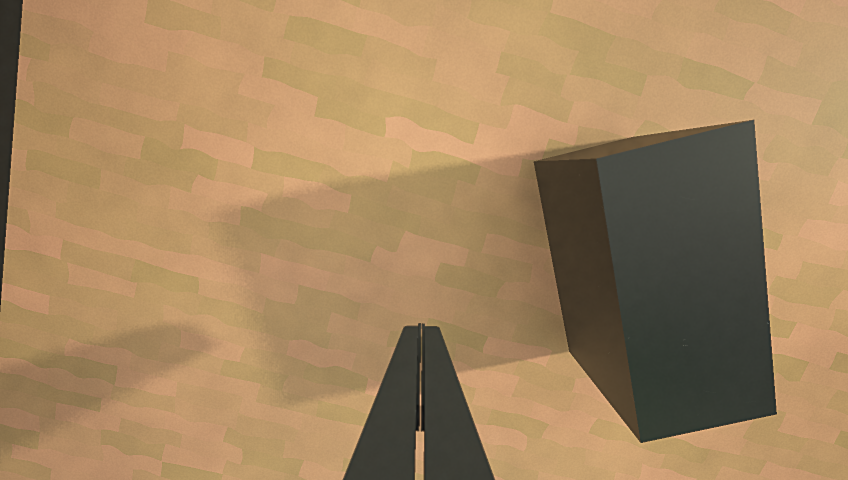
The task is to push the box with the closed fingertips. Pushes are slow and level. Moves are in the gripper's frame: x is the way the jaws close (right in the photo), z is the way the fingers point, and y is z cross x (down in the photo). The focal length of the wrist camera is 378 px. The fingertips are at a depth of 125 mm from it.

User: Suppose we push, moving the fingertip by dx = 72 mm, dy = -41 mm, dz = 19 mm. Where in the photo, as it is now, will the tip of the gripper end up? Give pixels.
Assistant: [658, 202]

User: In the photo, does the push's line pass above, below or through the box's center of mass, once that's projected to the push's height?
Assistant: Above it

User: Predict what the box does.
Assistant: It slides, and turns clockwise by about 30° (seen from above).
